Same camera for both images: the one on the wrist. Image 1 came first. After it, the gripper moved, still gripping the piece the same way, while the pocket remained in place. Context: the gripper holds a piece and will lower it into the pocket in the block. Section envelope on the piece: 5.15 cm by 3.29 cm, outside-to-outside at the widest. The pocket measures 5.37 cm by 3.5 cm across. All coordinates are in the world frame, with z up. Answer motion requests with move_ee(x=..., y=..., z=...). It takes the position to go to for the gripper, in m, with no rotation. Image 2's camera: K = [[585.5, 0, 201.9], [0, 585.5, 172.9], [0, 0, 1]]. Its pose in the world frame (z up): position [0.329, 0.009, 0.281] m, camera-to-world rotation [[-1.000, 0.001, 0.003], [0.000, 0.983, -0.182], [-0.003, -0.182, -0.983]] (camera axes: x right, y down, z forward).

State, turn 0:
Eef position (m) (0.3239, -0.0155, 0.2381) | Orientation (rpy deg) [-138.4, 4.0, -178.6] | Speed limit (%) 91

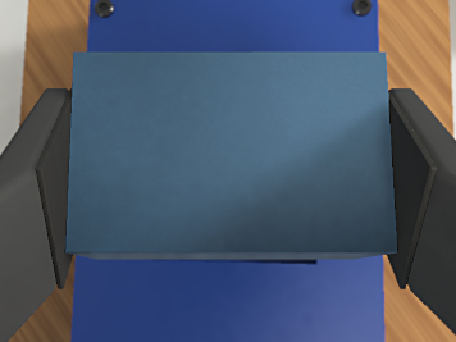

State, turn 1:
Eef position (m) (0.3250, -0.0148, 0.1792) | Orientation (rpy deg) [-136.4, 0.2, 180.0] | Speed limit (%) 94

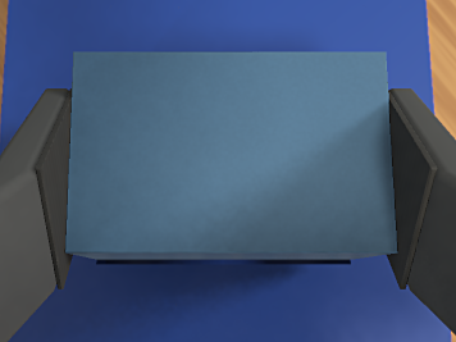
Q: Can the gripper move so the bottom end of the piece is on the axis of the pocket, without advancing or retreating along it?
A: move_ee(x=0.3251, y=-0.0151, z=0.1792)

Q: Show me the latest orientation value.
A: [-136.4, 0.2, 180.0]
